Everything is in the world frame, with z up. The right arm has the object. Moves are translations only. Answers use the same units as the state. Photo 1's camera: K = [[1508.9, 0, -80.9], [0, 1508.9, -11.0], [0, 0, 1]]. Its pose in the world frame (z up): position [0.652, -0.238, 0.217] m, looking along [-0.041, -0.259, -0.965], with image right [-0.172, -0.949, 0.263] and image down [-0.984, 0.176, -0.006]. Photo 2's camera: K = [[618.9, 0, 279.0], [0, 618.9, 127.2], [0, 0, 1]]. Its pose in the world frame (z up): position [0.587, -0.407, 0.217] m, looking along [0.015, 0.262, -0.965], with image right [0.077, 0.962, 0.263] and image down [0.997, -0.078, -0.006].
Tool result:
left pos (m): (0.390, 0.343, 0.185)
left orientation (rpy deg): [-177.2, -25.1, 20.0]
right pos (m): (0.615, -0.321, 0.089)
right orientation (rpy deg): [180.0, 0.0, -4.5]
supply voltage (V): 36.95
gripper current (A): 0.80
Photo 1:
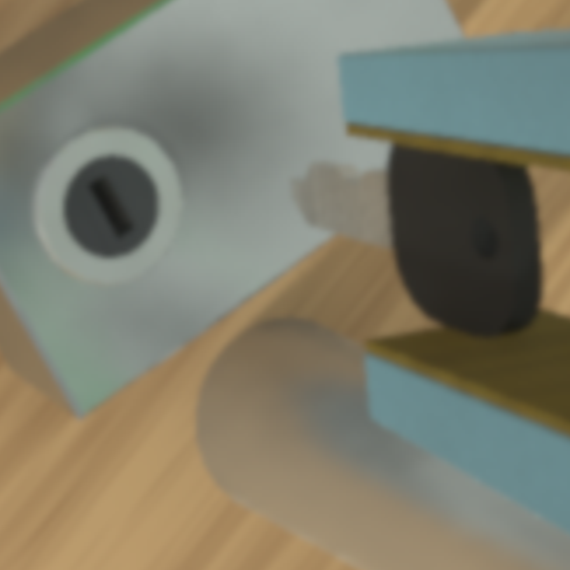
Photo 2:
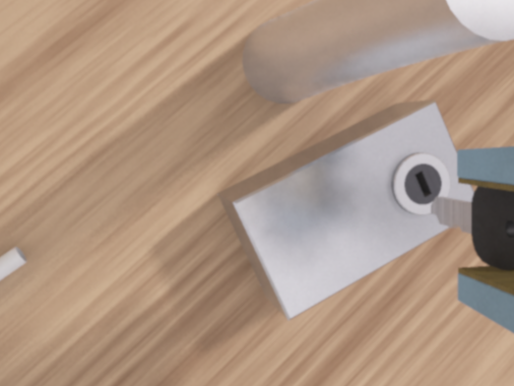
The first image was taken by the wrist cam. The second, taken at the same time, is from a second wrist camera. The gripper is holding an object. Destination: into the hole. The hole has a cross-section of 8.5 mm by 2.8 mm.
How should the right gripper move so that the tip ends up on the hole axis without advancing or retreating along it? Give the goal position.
(0.612, -0.309, 0.089)
